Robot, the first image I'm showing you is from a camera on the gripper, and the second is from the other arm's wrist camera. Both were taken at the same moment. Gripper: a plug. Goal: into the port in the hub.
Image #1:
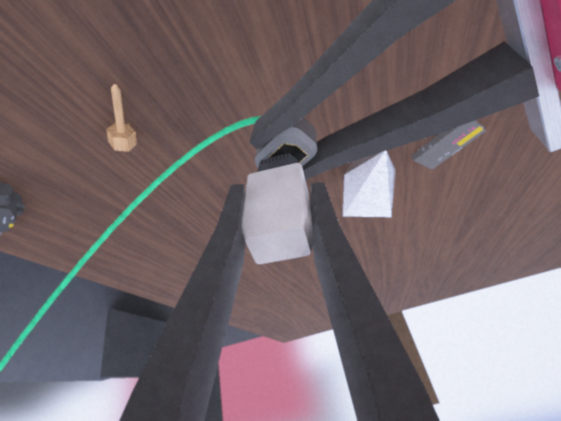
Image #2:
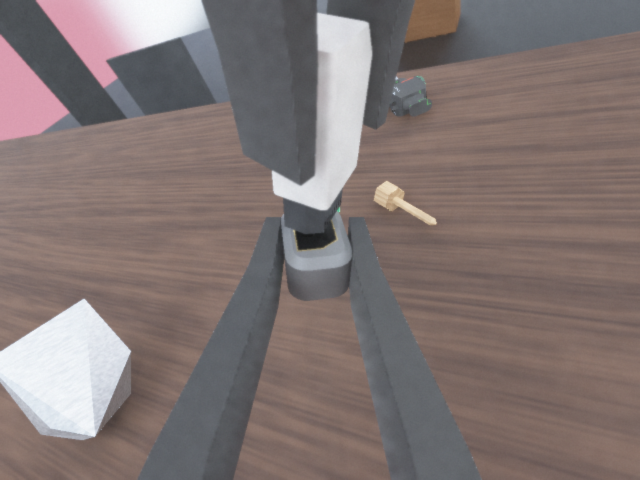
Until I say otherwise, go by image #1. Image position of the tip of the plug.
[278, 166]

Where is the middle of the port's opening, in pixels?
[283, 160]

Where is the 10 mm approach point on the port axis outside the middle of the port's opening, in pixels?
[282, 174]

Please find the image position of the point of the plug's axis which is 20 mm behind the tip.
[278, 193]

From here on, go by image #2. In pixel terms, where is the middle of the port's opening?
[313, 226]

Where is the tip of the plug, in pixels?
[315, 212]

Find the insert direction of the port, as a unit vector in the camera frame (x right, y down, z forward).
[-0.01, 0.74, 0.67]

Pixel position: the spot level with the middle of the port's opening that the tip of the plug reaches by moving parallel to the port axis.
[315, 221]

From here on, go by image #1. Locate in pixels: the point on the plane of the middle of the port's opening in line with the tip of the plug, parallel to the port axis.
[278, 162]

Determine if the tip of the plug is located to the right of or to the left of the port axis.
left

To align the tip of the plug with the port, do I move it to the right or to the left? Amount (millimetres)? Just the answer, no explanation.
2.2 mm right

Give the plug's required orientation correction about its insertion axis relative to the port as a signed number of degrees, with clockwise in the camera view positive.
-33.8°

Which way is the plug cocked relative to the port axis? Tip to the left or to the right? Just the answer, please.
left

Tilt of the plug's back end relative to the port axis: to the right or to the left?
right

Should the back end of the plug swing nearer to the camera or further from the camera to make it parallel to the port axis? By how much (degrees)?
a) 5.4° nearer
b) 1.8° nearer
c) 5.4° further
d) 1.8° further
c

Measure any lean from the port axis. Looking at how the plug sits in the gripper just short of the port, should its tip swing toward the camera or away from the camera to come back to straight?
Its tip should swing 5.4° toward the camera.

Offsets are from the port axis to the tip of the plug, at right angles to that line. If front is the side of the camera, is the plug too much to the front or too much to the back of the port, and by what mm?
Too much to the back, 1.2 mm.

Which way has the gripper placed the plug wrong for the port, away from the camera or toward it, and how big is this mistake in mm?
Away from the camera, 1.2 mm.

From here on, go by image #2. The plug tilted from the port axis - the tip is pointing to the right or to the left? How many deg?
1.4° left

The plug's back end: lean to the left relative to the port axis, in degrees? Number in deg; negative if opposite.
-1.4
